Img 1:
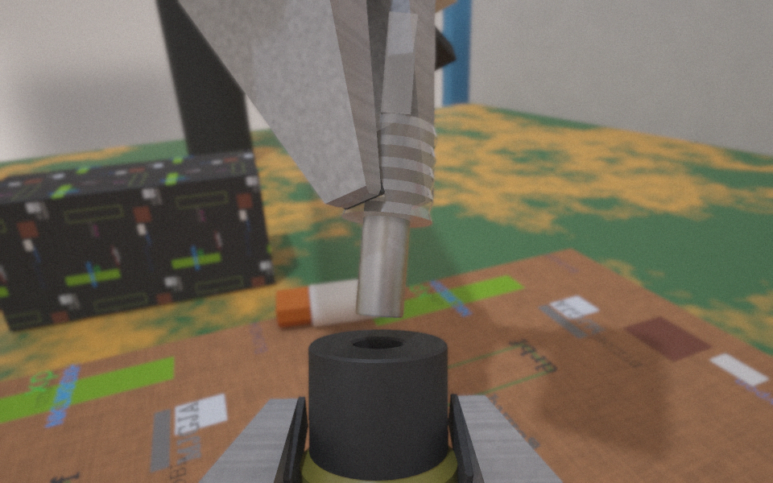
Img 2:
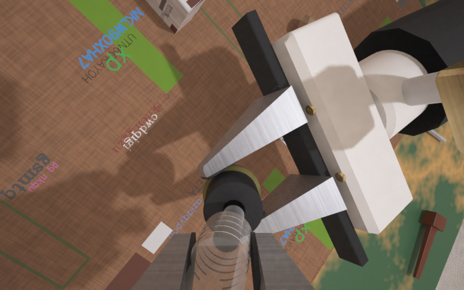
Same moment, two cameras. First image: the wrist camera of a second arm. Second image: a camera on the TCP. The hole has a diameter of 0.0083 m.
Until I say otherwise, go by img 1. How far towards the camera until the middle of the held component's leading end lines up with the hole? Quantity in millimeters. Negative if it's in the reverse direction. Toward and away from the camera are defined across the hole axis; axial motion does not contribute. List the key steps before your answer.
Img 1: tip at (379, 316), hole at (378, 342)
Img 2: tip at (233, 215), hole at (233, 211)
Let g be the gap along the axis, d the offset away from img 1's camera, and s the offset to the right in img 1
s ≈ 0.2 mm
In img 1 it looks 4.1 mm out along the axis: 0.98 g + 0.22 d = 4.1
In img 2 it looks 0.0 mm across the axis (right is positive): -0.93 d - 0.37 s = 0.0
Solving: g = 4.2 mm, d = -0.1 mm
Final answer: -0.1
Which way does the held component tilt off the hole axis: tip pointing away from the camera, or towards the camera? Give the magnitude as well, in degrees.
Towards, 7 degrees
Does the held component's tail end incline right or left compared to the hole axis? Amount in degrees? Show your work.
Tip at (379, 316)
30 mm back along its center line: (393, 137)
If it were straight, that would be at (378, 130)
The difference has a component of 15.7 px right
At about 6.05 px/mm, that's 15.7 / 6.05 = 2.6 mm
Its tail end leans asin(2.6 / 30) = 5° that way, so its tip points left
Final answer: Right, 5 degrees
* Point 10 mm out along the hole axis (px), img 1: (377, 280)
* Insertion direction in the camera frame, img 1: [0.01, 1.00, 0.00]
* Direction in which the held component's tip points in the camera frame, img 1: [-0.08, 0.99, -0.13]
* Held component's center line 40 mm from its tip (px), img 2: (211, 285)
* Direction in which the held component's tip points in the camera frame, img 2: [0.12, -0.13, 0.98]
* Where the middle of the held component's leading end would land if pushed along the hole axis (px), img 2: (233, 210)
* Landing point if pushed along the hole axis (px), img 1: (379, 342)
